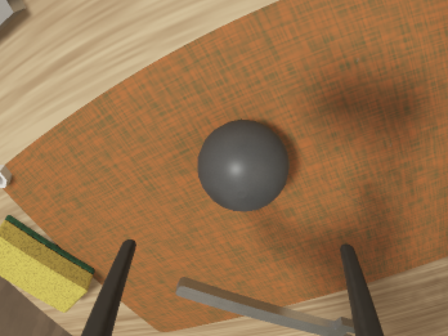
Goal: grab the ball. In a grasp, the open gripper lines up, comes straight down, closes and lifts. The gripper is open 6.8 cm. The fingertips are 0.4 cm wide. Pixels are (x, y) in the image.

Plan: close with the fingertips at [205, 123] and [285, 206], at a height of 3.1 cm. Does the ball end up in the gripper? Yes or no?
Yes
